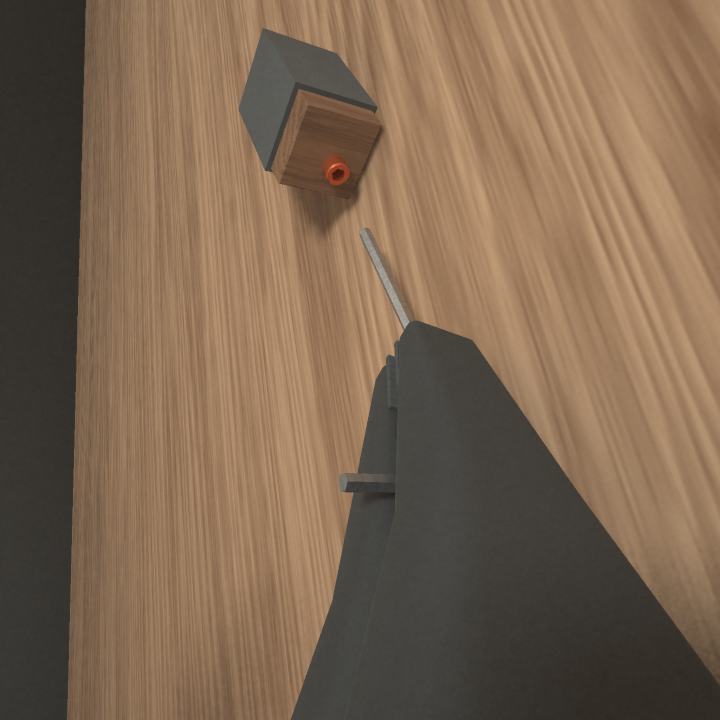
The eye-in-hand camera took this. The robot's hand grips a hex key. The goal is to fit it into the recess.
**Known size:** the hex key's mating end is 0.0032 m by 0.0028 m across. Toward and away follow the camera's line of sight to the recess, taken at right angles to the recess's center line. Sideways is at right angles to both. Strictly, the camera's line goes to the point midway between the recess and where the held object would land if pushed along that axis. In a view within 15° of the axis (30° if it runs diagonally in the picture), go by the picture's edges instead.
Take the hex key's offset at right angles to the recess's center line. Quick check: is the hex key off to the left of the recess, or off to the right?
It's off to the left.

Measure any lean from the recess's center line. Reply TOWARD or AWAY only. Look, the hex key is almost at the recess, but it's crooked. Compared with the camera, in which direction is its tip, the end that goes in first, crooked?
AWAY

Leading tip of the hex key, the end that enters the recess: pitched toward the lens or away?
Away

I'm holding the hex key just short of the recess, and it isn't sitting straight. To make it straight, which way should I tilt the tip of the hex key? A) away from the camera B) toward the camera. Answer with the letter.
B

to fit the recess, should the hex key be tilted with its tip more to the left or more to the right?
left

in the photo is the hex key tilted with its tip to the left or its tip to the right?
right

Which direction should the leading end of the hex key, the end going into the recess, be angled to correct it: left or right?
left

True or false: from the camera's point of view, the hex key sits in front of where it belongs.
False

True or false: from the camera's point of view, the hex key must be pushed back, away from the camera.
False

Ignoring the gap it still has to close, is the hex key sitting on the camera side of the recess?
No
